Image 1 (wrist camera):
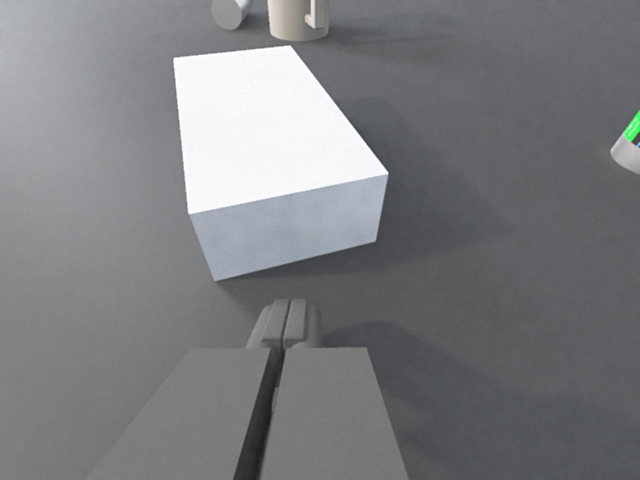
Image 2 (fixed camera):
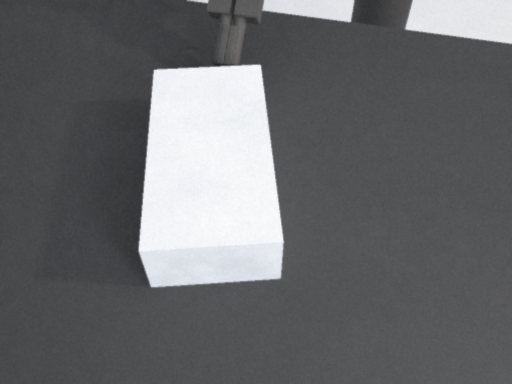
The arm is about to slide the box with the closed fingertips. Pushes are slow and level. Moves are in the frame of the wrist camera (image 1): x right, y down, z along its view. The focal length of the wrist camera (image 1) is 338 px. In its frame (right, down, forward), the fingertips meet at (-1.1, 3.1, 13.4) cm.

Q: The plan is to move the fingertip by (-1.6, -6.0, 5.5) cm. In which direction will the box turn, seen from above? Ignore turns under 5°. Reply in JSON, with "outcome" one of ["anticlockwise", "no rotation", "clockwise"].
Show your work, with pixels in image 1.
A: The push goes from (291, 318) to (271, 188).
In image 1, it goes mostly up.
The center of mass is at (260, 137). Projected to the push's height, it's at (262, 147).
The push's line passes through the center of mass.
Pushing up, through the center of mass, slides it with almost no turn.
Answer: {"outcome": "no rotation"}

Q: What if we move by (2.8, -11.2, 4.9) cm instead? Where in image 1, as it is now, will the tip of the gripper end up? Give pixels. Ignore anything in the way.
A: (350, 90)

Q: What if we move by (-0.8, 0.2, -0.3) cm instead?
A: (270, 324)
